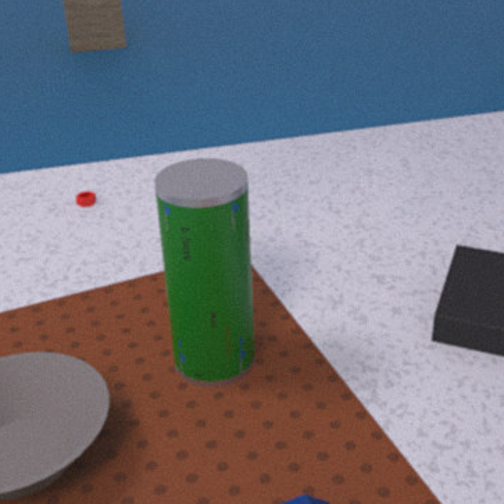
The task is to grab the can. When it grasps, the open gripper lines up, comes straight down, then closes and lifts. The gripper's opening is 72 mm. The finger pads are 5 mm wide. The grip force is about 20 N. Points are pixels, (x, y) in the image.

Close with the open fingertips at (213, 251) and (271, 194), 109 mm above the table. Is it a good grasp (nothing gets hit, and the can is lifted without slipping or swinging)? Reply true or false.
false
